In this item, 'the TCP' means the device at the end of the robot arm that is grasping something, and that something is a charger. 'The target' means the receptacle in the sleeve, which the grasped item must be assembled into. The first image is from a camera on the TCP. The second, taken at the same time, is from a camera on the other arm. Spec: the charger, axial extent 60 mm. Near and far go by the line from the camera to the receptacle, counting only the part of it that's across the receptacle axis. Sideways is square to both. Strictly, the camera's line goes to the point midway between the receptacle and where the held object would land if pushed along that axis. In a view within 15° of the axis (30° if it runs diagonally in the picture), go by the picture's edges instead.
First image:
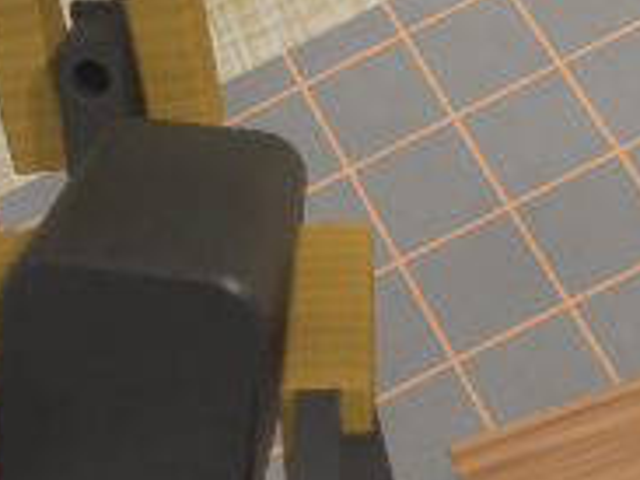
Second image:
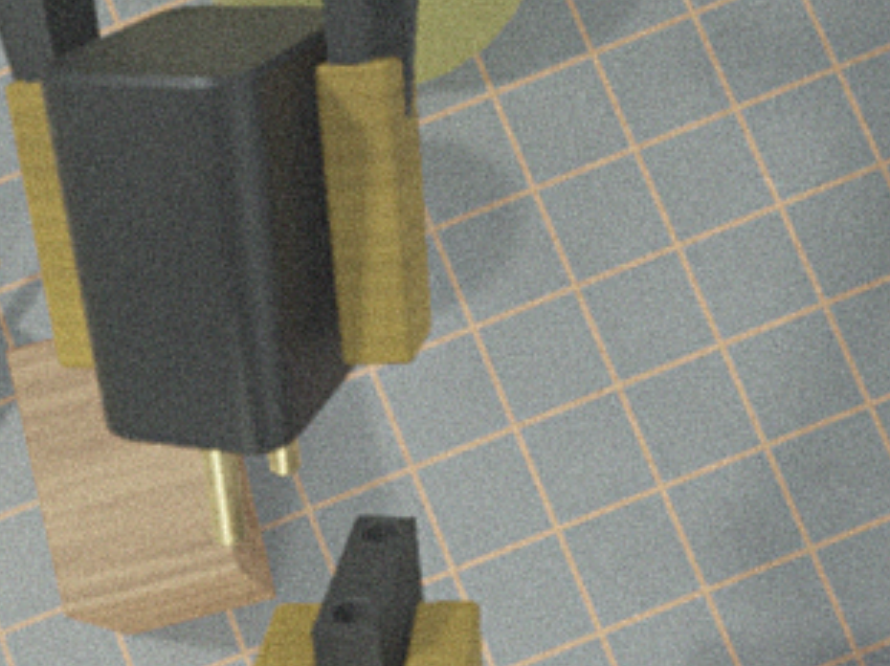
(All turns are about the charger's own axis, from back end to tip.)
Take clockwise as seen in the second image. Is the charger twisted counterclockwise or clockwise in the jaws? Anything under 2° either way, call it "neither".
clockwise
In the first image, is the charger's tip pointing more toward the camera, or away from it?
away
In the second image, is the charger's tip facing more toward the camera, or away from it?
away
